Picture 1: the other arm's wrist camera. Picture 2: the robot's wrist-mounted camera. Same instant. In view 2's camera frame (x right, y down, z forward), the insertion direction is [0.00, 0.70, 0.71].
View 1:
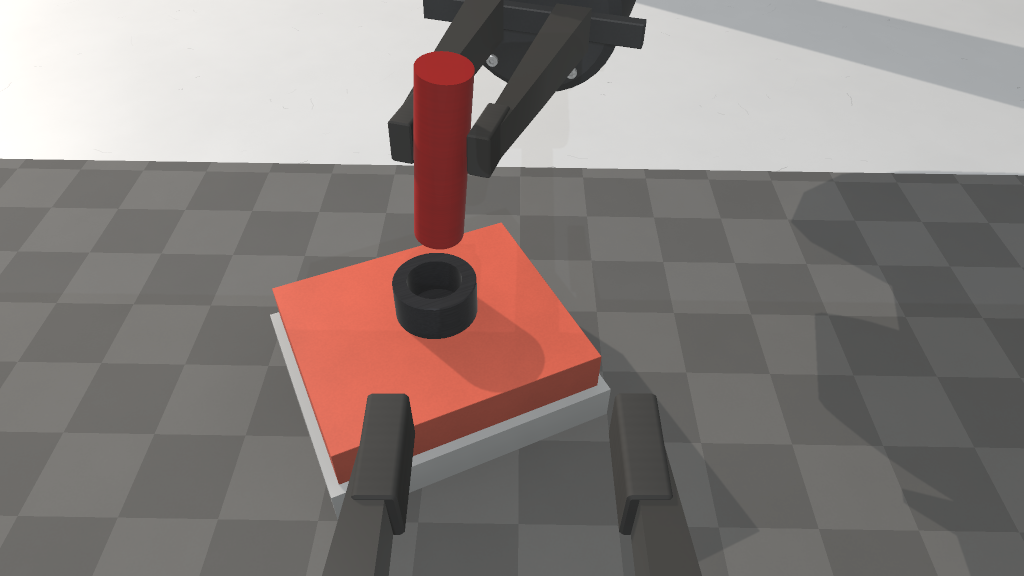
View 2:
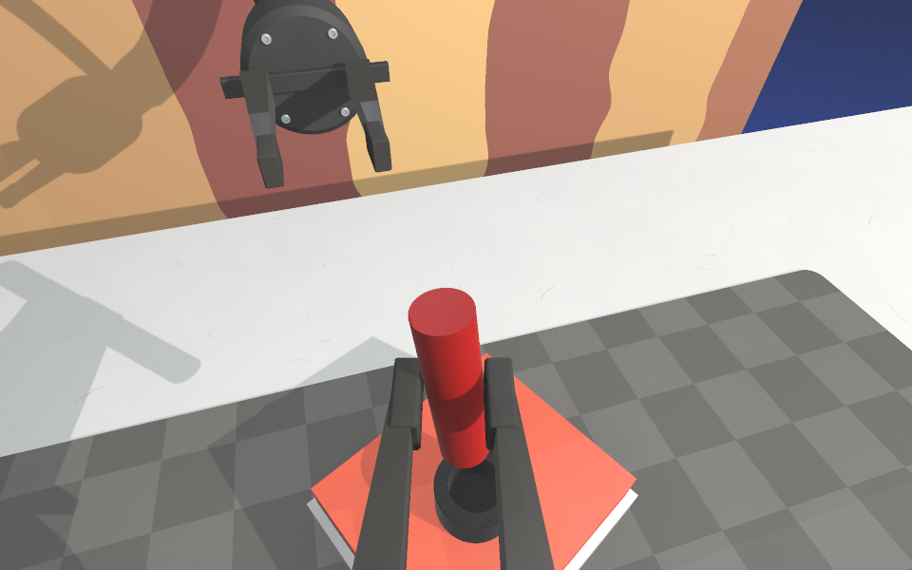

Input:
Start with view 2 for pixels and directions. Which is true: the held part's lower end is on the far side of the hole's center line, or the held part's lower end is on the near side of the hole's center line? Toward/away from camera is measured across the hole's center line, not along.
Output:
Far side

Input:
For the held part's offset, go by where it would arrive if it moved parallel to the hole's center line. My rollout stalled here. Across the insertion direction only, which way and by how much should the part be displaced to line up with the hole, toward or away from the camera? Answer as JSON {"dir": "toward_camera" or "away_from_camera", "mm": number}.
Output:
{"dir": "toward_camera", "mm": 2.2}

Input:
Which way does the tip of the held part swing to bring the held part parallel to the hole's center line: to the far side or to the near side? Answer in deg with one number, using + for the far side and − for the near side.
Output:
2.9

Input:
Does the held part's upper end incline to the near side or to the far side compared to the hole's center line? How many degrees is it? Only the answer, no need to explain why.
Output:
Far side, 2.9 degrees

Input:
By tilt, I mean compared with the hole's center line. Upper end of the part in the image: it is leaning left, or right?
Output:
left

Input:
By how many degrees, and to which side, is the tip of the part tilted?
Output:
6.4° to the right
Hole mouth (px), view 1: [434, 279]
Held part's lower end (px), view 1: [439, 231]
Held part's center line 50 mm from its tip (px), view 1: [442, 105]
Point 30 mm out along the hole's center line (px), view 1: [428, 213]
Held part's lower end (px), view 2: [464, 444]
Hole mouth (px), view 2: [475, 484]
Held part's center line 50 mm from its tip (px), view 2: [447, 343]
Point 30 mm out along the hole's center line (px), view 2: [478, 445]
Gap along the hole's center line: 25.3 mm
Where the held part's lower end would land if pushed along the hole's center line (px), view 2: [463, 477]
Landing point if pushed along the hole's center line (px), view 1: [443, 286]
